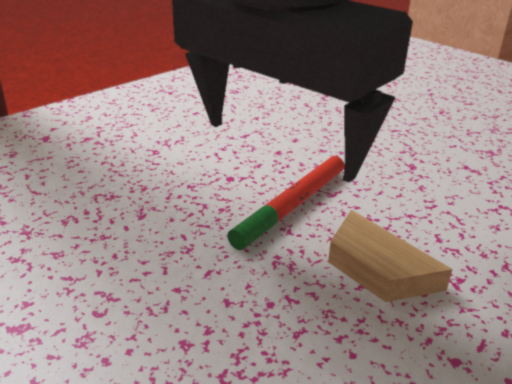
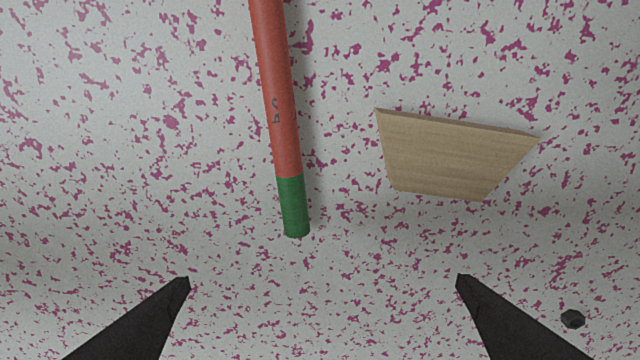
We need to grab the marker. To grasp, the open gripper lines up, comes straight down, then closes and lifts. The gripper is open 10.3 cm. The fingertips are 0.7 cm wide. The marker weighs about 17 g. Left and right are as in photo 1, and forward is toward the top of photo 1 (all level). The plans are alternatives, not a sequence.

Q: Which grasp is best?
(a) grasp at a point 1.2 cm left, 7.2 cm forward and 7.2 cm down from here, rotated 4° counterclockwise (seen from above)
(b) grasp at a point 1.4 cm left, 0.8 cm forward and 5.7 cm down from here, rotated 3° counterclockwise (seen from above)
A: (a)

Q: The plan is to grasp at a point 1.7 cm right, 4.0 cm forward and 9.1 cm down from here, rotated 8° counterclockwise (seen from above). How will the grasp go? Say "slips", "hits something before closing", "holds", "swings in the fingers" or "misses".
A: hits something before closing

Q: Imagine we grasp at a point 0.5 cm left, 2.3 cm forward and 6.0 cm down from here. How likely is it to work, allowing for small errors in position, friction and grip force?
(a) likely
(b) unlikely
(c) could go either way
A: b

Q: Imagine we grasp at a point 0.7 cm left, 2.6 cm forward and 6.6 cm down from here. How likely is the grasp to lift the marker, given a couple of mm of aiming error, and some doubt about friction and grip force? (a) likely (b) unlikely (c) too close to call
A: c
